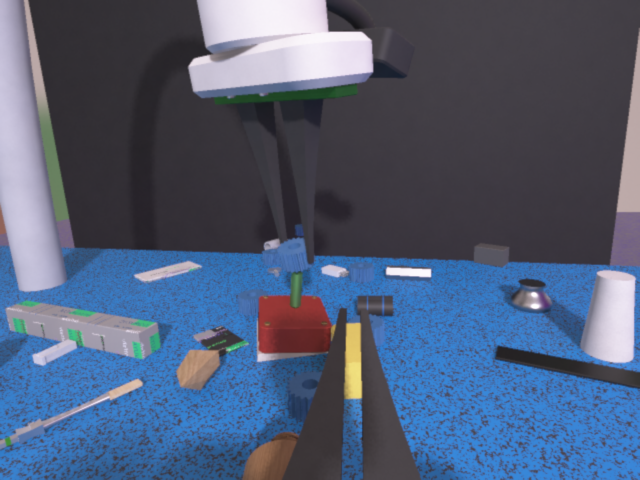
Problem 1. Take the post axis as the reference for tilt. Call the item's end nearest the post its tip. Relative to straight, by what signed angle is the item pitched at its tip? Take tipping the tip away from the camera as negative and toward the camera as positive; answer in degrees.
-14°
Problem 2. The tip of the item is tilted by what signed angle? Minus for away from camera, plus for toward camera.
-14°
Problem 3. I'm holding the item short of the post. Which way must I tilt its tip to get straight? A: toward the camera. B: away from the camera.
A
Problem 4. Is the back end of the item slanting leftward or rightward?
It slants leftward.
